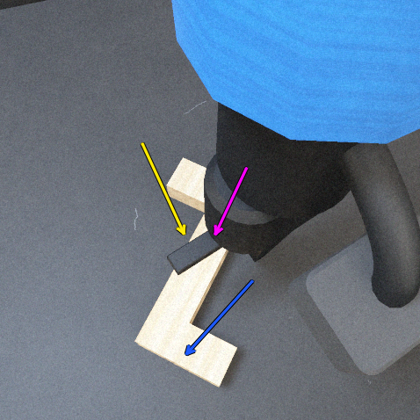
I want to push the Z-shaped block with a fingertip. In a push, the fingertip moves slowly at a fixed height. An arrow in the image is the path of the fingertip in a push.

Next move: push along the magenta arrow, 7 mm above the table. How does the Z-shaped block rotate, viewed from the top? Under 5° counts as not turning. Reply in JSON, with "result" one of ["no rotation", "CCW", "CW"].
{"result": "no rotation"}
